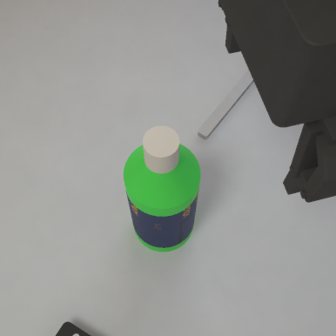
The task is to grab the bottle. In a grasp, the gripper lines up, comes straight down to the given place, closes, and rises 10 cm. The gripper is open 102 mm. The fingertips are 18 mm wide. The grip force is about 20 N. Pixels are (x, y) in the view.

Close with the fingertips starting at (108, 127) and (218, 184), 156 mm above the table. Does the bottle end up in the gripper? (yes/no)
yes
